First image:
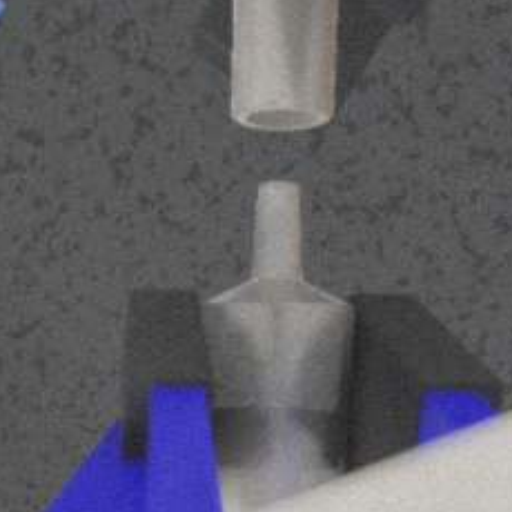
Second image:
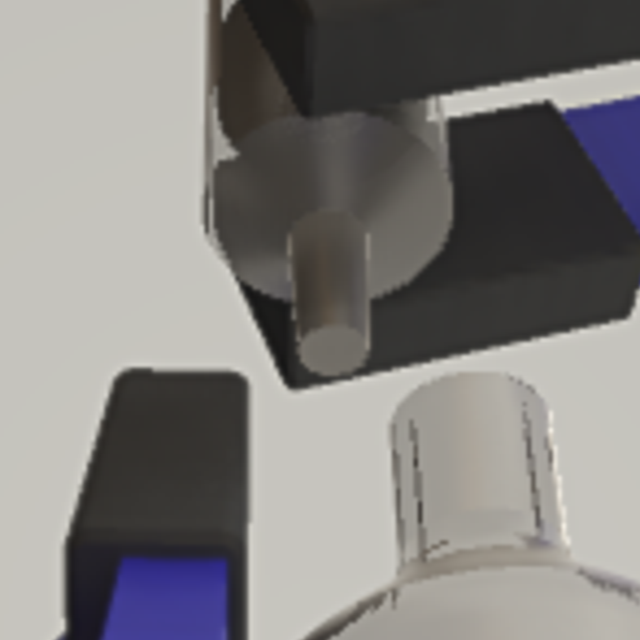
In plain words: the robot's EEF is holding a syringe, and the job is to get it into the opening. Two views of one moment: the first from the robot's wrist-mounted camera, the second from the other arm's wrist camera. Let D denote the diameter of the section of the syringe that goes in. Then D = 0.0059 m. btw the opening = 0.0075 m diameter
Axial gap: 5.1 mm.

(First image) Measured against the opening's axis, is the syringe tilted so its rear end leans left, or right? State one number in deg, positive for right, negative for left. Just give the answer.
0
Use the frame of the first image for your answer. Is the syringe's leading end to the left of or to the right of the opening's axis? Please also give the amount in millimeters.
0.1 mm left
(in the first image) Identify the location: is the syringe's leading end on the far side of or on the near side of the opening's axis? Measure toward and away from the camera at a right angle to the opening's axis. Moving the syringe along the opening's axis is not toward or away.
Far side
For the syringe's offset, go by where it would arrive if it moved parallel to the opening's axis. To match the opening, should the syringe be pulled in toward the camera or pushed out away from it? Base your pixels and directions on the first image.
Pulled in
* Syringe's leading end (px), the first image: (279, 185)
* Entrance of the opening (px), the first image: (282, 118)
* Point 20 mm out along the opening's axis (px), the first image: (276, 314)
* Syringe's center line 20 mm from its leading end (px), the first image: (274, 361)
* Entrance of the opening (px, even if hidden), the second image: (469, 422)
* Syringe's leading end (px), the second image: (333, 351)
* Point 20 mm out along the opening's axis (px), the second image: (448, 217)
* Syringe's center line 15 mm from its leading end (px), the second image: (327, 200)
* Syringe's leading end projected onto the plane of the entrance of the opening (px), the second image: (336, 408)
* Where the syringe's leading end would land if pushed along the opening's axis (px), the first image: (280, 138)
